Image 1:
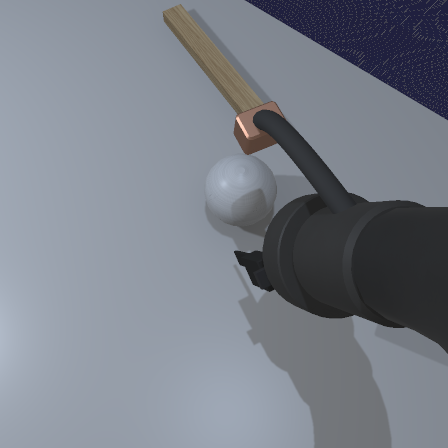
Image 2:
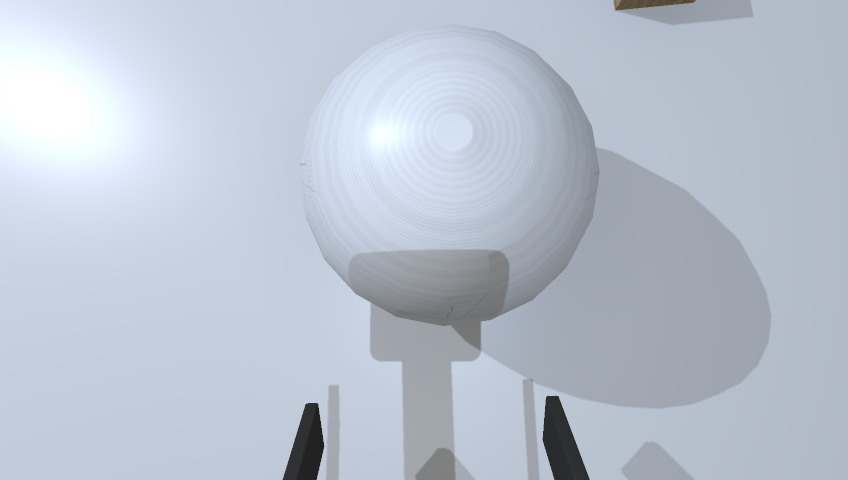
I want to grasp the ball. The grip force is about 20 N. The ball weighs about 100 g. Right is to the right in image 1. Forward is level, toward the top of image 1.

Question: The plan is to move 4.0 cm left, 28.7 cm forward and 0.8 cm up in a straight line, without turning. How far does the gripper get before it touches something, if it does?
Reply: About 2.8 cm
